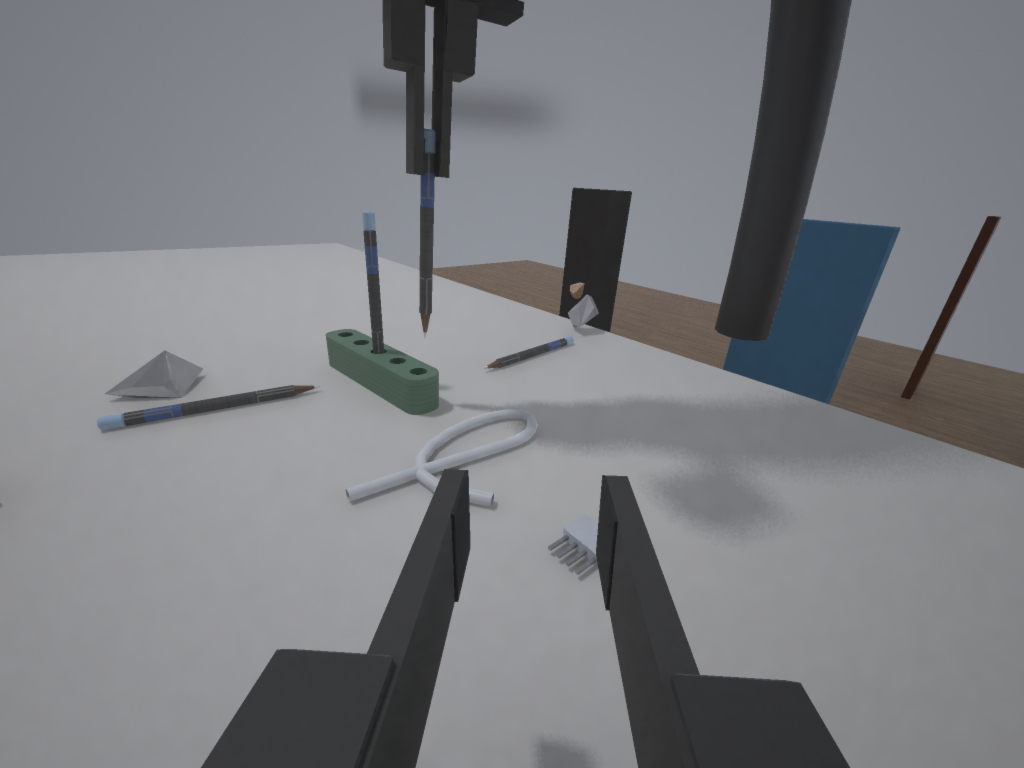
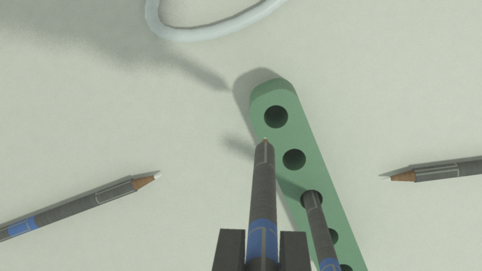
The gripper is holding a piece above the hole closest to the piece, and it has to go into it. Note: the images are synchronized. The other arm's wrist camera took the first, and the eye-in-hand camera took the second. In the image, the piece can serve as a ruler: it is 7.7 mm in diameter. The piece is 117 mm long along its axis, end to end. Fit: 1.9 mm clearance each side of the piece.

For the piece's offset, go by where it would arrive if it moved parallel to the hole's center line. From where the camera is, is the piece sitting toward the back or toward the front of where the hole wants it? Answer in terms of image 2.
back

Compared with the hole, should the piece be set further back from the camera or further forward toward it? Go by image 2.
Further forward

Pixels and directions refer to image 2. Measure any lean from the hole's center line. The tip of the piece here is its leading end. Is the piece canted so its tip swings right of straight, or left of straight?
Right

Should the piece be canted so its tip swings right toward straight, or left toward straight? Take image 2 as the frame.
Left

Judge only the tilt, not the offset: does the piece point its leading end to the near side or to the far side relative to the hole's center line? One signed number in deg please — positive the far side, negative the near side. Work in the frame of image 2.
1
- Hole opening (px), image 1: [418, 371]
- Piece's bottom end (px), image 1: [425, 338]
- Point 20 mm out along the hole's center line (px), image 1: [417, 342]
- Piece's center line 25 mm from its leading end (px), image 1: [425, 299]
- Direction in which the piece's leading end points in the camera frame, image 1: [-0.10, 0.90, 0.42]
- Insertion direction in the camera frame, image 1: [-0.06, 0.91, 0.42]
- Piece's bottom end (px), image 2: [265, 137]
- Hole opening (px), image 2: [276, 116]
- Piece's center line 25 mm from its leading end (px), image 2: [264, 158]
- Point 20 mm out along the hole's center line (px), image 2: [278, 130]
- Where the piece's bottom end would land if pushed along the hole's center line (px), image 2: [263, 123]
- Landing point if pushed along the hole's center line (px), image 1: [425, 368]

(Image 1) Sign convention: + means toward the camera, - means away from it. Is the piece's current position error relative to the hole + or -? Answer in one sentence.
The error is -.

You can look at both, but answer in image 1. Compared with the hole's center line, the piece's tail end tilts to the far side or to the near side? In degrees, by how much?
0°
